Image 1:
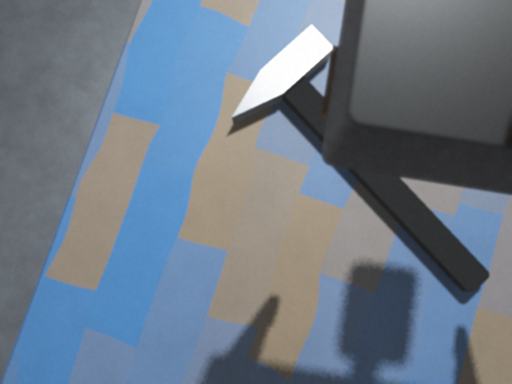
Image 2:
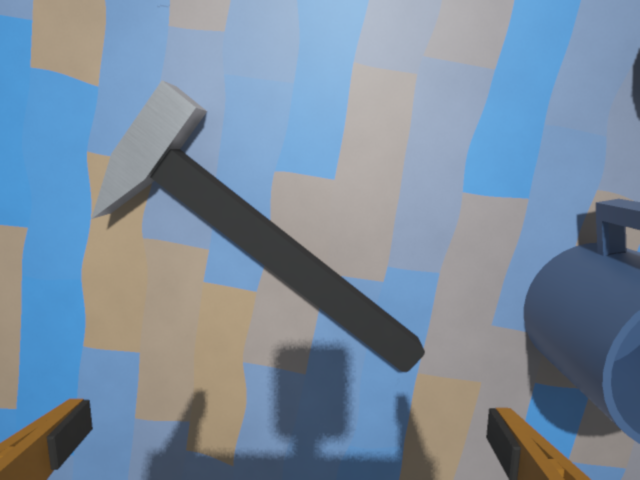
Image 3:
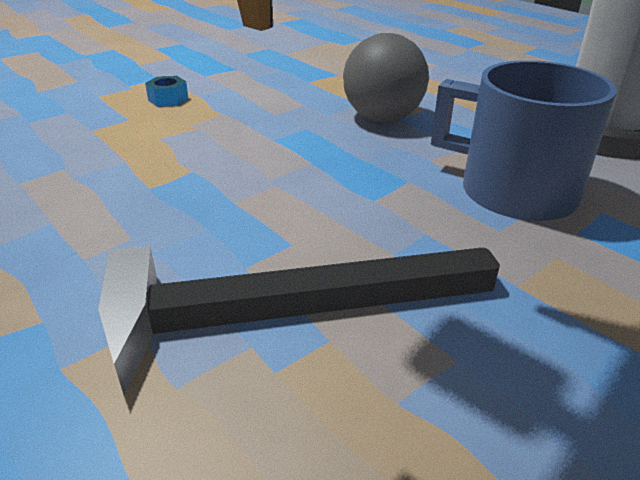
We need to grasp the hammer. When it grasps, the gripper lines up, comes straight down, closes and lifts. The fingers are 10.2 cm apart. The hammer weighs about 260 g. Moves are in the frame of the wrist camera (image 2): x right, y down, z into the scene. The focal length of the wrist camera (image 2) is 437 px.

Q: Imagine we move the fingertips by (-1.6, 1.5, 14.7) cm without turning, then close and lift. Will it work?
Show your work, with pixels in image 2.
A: Open fingertips: (193, 340) and (364, 343)
Their height above the table: 0.9 cm
Way in: a finger hits the hammer at (368, 342).
Answer: No
